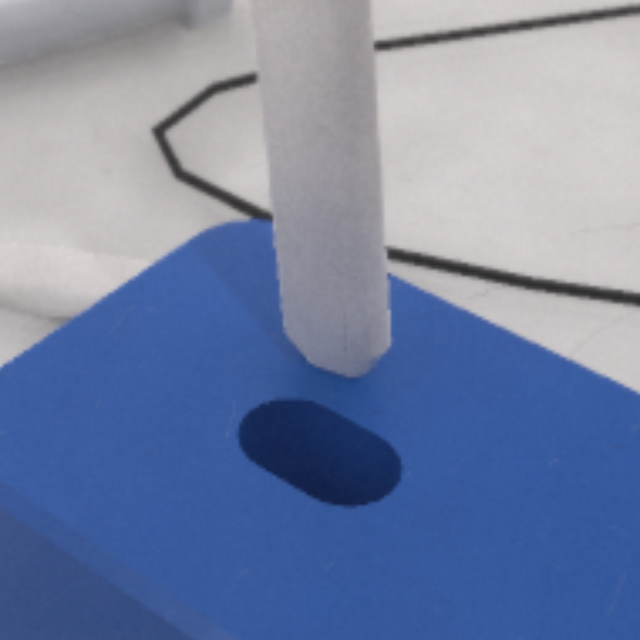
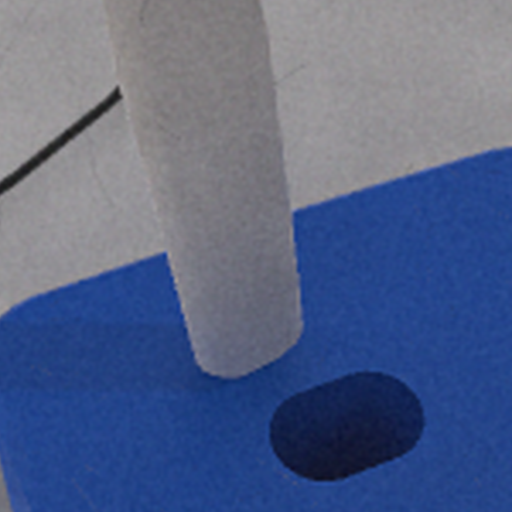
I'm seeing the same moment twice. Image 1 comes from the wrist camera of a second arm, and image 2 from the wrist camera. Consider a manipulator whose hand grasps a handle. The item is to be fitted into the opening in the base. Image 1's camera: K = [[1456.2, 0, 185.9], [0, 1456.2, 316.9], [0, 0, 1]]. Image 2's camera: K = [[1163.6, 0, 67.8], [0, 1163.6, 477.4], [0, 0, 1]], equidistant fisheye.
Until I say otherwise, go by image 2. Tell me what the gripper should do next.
Tilt the handle's top 8° right and 6° away from the camera, pivoting on its bottom. Shift the handle 13 mm right and 7 mm towards the camera. Then push it straight in.
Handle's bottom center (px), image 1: [339, 361]
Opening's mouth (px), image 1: [318, 450]
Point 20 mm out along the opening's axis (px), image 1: [330, 314]
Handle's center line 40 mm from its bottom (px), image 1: [314, 57]
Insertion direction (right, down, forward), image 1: [-0.01, 0.78, 0.63]
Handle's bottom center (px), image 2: [251, 355]
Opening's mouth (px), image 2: [347, 424]
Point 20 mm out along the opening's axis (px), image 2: [371, 329]
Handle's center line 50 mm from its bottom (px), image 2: [198, 80]
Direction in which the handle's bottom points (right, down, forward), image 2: [0.23, 0.41, 0.88]
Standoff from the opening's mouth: 1 mm
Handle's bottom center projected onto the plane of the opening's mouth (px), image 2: [251, 358]
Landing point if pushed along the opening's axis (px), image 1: [338, 367]
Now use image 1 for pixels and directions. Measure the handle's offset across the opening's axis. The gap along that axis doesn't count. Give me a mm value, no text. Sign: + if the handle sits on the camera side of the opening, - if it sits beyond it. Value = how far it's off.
-15
